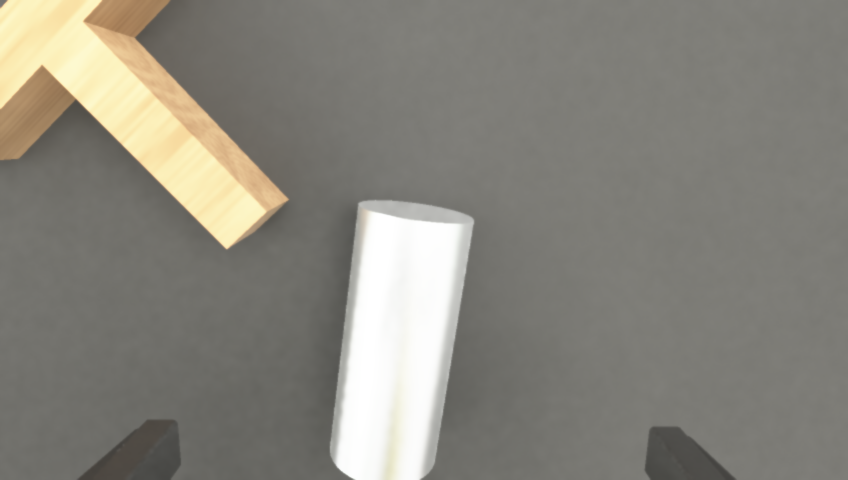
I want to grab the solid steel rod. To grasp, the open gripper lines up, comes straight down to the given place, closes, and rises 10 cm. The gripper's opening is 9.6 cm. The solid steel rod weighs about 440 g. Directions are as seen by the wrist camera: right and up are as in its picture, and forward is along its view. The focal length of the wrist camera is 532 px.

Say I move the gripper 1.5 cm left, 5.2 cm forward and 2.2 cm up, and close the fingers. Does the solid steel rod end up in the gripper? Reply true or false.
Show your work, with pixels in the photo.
Open fingertips: (207, 304) and (524, 309)
Their height above the table: 0.4 cm
Way in: clear.
The fingers overlap it by 2.7 cm from their tips.
Width at the pads: 3.1 cm
Once gripped, the pads press on it head-on.
Weight: about 440 g
Center of mass: (398, 336), 0.5 cm horizontally from the middle of where it's gripped
The pads can hold that.
Answer: true
